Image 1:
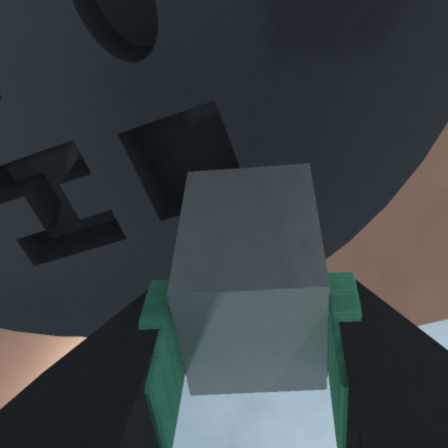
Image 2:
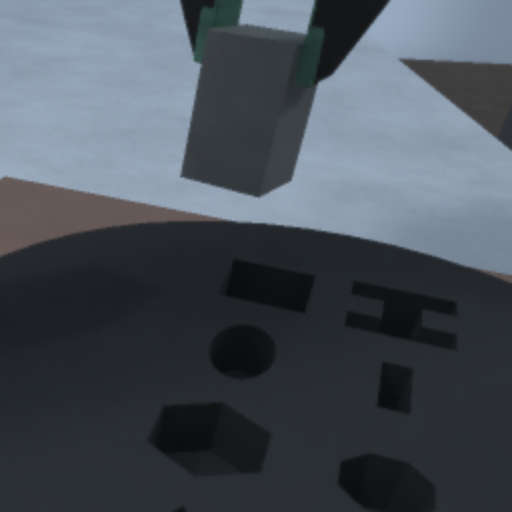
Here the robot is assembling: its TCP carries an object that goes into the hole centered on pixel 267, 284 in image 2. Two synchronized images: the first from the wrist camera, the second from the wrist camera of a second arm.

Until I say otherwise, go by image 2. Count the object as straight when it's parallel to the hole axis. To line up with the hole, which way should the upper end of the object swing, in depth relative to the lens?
Toward the lens

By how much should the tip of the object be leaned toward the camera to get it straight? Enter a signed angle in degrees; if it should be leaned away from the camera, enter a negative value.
-5°

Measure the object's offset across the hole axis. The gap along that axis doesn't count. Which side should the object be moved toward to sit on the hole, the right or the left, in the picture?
right

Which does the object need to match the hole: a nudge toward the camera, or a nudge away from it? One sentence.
It needs a nudge toward the camera.

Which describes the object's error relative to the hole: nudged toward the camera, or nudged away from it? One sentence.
It's nudged away from the camera.
